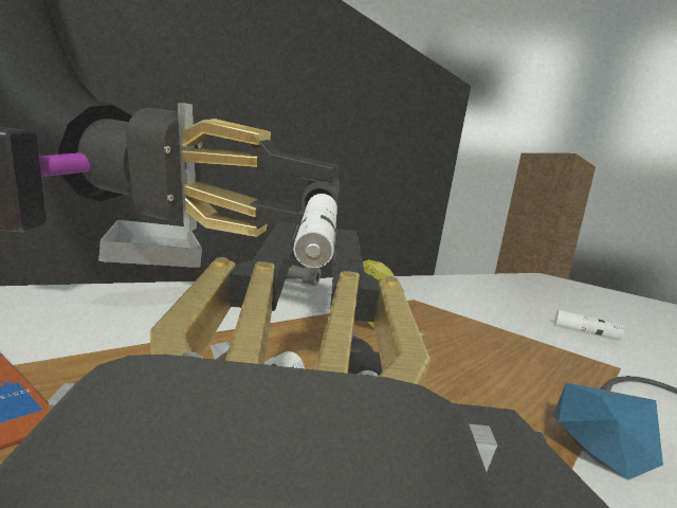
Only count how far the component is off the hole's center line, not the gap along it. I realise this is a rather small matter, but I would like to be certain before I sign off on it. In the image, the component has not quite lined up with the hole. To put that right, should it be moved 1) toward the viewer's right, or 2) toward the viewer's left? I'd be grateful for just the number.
2
